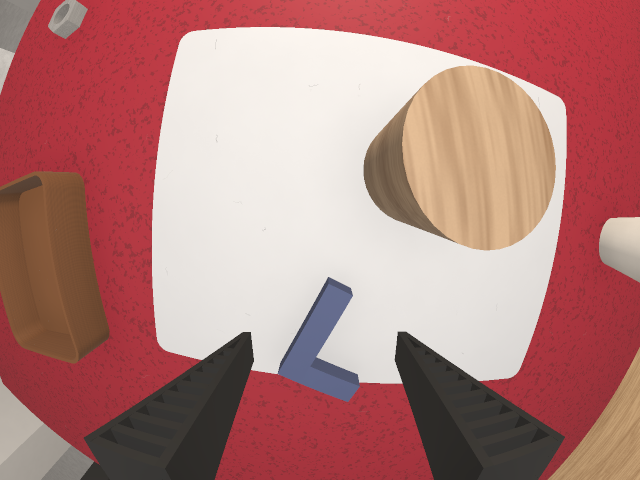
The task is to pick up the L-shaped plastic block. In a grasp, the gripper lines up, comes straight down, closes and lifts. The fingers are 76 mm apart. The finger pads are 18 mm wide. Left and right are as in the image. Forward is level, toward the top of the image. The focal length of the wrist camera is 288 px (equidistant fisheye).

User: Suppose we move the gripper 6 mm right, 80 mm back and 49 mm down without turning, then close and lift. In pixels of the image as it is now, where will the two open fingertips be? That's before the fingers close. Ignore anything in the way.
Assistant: (283, 400) and (379, 399)

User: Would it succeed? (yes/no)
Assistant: no

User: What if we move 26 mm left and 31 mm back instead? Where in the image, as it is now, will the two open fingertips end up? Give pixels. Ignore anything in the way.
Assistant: (215, 386) and (344, 393)

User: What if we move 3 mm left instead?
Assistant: (247, 346) and (390, 346)

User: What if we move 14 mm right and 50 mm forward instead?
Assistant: (273, 254) and (430, 253)

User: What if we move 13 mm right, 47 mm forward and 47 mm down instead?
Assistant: (285, 245) and (403, 244)
